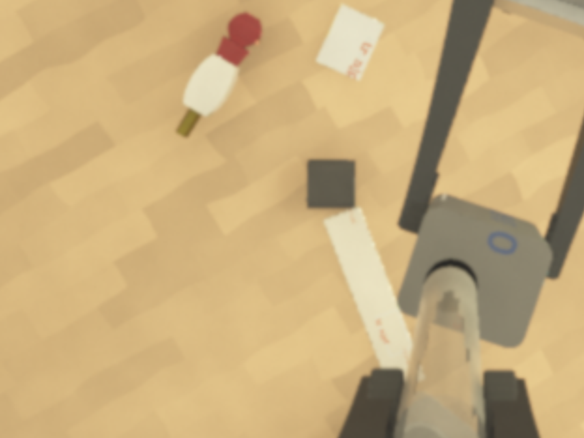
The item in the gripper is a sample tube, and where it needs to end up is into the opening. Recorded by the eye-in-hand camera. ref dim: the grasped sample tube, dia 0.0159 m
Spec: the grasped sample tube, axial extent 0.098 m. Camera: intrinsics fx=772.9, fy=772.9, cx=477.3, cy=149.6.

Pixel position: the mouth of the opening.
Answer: [450, 285]
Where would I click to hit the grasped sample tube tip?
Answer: [449, 292]
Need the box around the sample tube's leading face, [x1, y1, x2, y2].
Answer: [425, 269, 473, 315]
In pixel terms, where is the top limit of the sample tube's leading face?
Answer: [449, 268]
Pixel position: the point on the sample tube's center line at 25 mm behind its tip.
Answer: [448, 316]
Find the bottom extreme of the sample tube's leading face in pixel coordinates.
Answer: [449, 315]
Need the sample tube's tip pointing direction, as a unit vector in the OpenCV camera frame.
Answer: [-0.02, -0.07, 1.00]
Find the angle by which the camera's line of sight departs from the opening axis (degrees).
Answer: 12
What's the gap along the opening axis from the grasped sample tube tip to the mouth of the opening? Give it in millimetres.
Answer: Hard to tell from nearly end-on: about 0 to 13 mm. A side view would help.
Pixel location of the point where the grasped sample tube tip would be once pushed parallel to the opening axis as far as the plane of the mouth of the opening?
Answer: [450, 285]
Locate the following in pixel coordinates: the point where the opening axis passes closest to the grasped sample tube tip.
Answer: [450, 292]
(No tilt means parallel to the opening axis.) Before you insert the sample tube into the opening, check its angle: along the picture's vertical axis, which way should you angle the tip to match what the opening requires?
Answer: Down
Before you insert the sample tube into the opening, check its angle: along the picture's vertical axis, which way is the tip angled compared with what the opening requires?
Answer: Up
